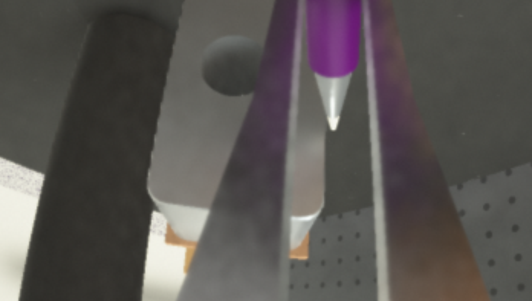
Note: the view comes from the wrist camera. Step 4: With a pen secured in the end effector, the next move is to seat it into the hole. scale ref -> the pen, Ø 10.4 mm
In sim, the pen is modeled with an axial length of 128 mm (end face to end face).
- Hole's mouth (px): [234, 65]
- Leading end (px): [333, 128]
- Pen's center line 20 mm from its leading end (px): [333, 73]
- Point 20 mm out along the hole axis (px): [234, 20]
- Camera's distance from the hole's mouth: 13.2 cm
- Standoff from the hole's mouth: 0.2 cm
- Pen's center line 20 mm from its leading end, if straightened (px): [348, 91]
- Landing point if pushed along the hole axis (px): [331, 131]
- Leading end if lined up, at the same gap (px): [234, 60]
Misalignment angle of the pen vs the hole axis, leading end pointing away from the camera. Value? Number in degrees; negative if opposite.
-11
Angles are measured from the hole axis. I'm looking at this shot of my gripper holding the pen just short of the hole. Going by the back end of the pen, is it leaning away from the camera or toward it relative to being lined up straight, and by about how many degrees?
Away from the camera, 11°
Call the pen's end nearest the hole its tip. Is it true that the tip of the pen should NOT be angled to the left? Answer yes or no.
no
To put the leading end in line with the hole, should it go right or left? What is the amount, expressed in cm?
2.6 cm left
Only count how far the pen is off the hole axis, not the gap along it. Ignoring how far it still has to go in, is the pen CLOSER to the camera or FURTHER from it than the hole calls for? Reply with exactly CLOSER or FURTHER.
CLOSER
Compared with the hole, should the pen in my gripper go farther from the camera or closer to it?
It should go farther from the camera.
